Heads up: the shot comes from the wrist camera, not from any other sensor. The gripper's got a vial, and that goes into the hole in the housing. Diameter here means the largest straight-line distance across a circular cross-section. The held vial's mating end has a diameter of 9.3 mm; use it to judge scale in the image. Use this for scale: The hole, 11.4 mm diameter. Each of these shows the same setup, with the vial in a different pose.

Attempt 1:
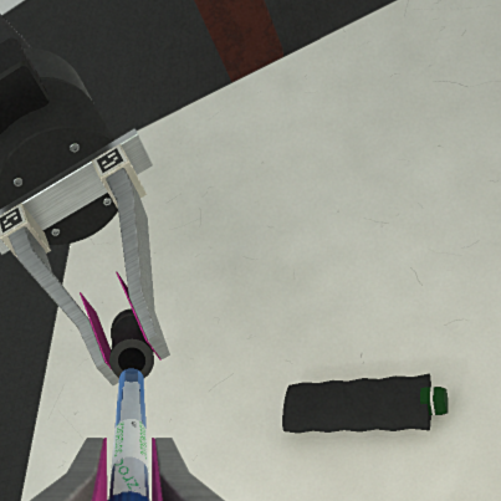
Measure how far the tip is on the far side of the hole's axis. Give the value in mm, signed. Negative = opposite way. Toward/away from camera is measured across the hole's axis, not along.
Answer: 0
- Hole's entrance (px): [131, 360]

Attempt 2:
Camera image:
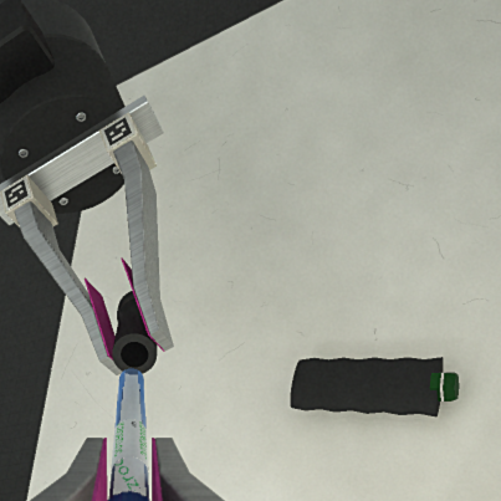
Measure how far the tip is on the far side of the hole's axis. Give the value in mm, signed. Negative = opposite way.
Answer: -1
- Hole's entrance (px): [134, 354]

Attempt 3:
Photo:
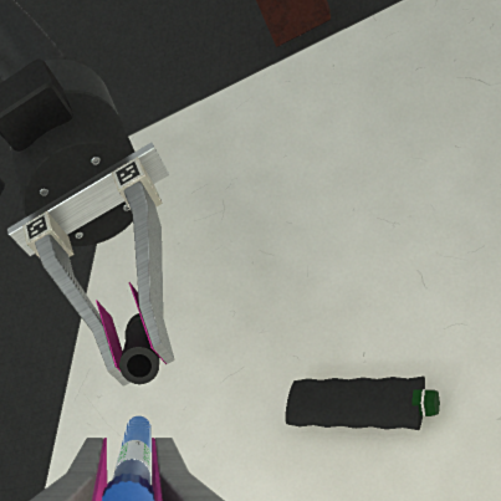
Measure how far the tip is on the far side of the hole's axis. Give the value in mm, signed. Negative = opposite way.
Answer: 4
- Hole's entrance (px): [139, 365]

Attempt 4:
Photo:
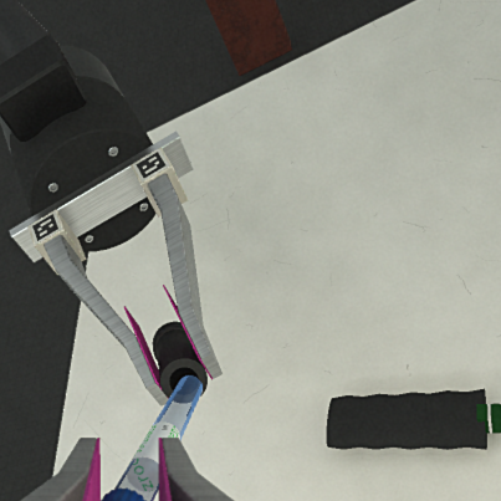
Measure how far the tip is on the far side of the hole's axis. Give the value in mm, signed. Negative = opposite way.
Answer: -1
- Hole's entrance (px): [184, 381]

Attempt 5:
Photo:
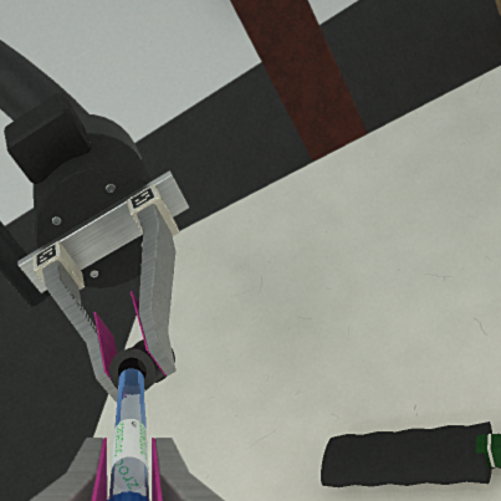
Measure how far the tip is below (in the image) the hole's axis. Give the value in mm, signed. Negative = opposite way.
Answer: 1
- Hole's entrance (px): [132, 371]

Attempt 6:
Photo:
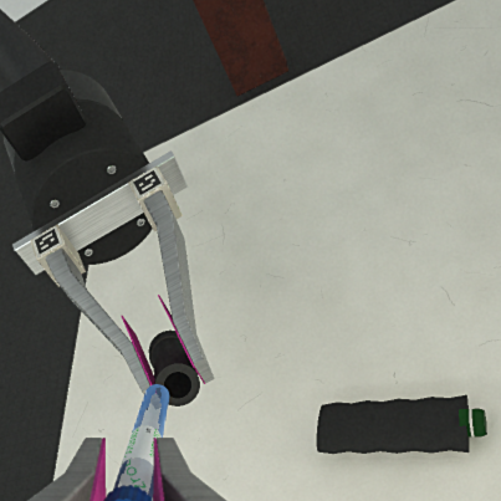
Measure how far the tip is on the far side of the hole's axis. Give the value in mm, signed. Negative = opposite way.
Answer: -5
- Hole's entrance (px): [177, 385]

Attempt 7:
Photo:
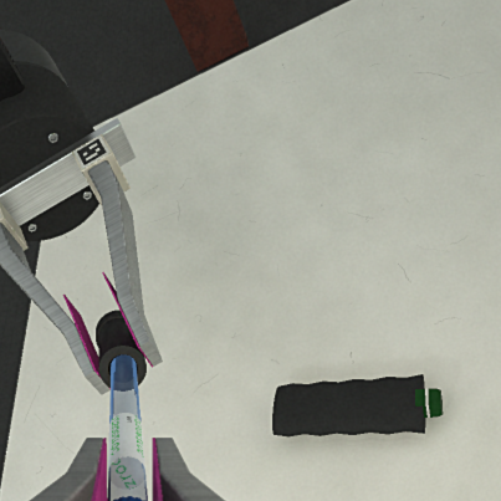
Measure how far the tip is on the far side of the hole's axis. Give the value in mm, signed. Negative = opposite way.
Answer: -4
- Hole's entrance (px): [123, 368]

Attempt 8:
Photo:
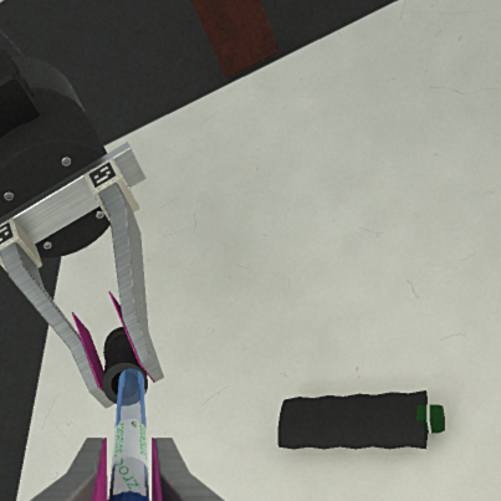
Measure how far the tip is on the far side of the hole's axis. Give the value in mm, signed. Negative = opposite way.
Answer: -8
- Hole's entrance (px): [125, 384]
